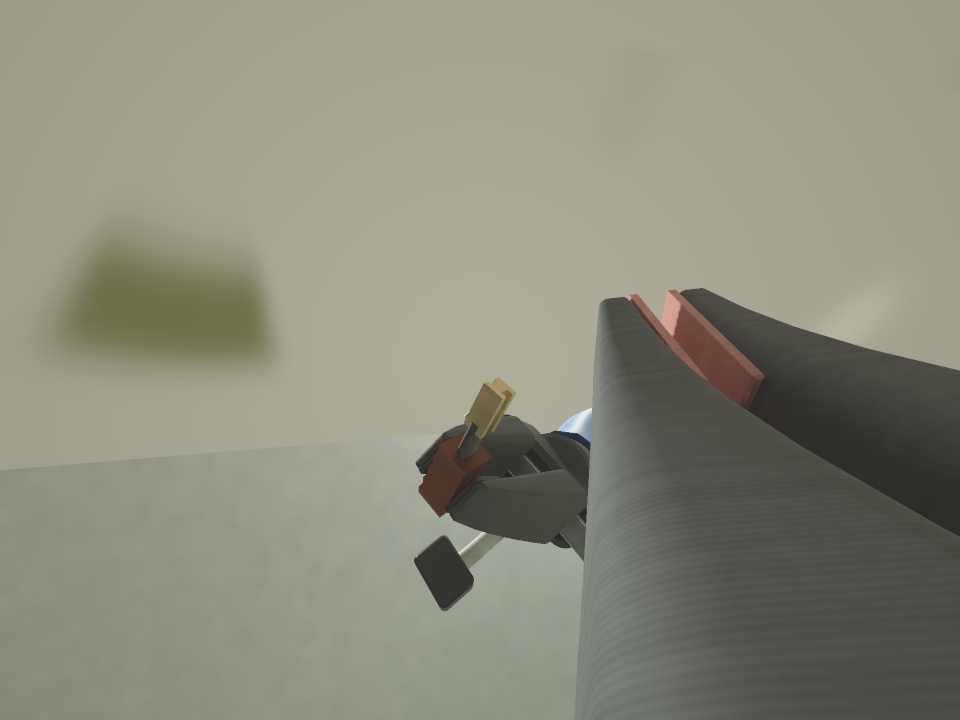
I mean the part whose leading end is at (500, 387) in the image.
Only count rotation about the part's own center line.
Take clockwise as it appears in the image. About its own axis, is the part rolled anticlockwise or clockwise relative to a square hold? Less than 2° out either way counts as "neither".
Anticlockwise
